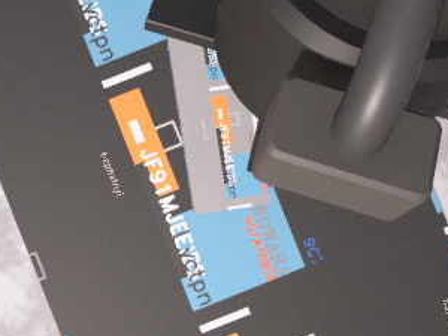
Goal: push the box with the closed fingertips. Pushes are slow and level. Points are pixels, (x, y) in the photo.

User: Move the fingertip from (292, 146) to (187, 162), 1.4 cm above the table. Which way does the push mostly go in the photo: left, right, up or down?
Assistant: left

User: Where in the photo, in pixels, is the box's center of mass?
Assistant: (216, 119)

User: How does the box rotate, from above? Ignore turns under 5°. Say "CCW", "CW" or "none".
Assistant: CW
